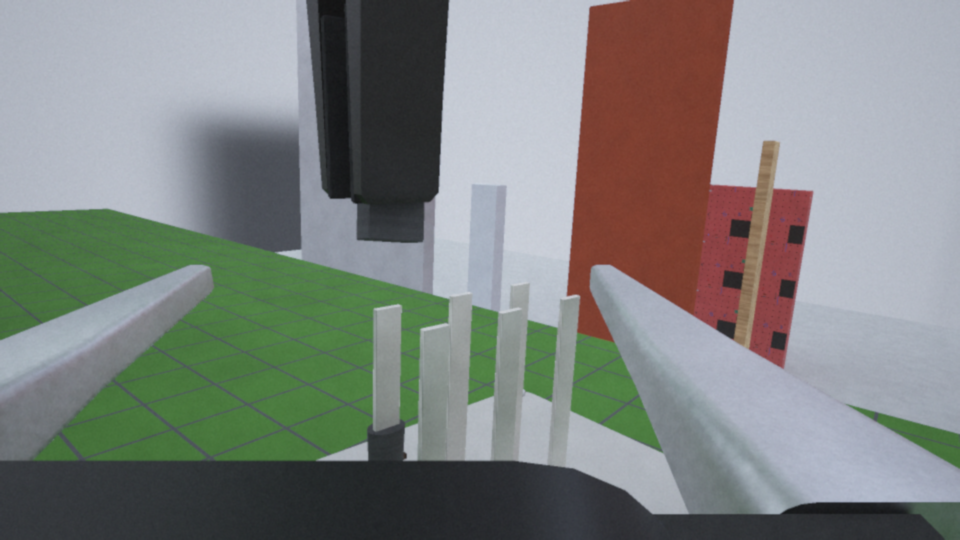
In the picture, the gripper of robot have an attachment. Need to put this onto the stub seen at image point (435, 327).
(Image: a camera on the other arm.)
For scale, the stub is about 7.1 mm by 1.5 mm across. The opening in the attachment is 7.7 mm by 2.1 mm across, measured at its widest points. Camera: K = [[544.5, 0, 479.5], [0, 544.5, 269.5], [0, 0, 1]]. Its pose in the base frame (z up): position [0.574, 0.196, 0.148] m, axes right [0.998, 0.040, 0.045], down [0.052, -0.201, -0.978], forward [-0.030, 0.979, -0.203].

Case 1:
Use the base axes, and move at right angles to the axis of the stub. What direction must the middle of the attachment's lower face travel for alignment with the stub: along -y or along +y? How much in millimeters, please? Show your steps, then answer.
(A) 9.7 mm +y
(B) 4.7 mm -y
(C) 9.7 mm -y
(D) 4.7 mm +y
Move right ≈ 9.6 mm, along [0.99, 0.15, 0.00]
Move to the far side ≈ 3.3 mm, along [-0.15, 0.99, 0.00]
y: 9.6 × 0.15 + 3.3 × 0.99 = 4.7 mm
Final answer: D

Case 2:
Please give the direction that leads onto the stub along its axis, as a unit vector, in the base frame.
[0.00, 0.00, -1.00]

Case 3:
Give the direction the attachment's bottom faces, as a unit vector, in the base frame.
[0.03, -0.20, -0.98]

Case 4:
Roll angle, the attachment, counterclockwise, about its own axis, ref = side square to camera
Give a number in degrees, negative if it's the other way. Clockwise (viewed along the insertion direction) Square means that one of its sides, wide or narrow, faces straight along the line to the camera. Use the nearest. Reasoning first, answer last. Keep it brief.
Across its bottom, its midline runs from (361, 239) to (416, 242)
Square to the camera, that would run from (359, 240) to (420, 242)
So it's rolled about 26° counterclockwise
Final answer: 26

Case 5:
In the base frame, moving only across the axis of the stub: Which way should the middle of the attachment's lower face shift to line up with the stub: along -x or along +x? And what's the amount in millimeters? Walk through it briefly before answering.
Move right ≈ 9.6 mm, along [0.99, 0.15, 0.00]
Move to the far side ≈ 3.3 mm, along [-0.15, 0.99, 0.00]
x: 9.6 × 0.99 + 3.3 × -0.15 = 9.0 mm
Final answer: 9.0 mm +x

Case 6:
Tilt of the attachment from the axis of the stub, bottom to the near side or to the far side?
near side

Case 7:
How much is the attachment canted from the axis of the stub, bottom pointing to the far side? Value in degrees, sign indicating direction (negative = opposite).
-12

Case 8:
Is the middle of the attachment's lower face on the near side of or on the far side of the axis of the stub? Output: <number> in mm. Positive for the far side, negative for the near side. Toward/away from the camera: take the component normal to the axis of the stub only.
-3.3

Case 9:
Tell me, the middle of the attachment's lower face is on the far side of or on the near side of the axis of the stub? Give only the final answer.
near side

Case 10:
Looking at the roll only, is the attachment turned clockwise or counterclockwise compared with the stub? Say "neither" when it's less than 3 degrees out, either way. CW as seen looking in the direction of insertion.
clockwise
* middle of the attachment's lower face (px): (390, 241)
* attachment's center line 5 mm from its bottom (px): (390, 216)
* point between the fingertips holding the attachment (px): (378, 199)
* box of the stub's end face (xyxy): [419, 323, 450, 330]
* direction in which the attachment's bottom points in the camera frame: [-0.03, 1.00, 0.00]
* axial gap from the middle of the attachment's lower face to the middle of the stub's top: 18.8 mm
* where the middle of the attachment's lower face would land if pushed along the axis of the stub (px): (389, 331)
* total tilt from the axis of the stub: 12 degrees
